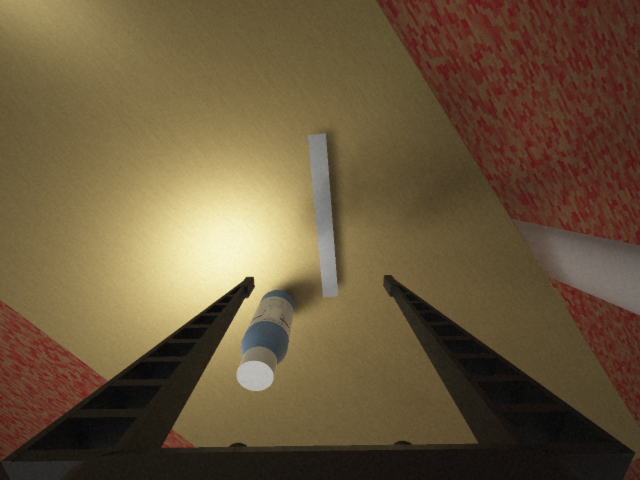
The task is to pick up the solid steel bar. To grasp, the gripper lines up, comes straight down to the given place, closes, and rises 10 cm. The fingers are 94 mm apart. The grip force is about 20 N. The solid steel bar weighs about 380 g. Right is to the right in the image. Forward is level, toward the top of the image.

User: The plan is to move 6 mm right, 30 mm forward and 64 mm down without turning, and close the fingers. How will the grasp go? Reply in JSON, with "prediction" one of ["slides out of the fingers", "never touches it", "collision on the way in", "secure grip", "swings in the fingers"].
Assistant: {"prediction": "never touches it"}
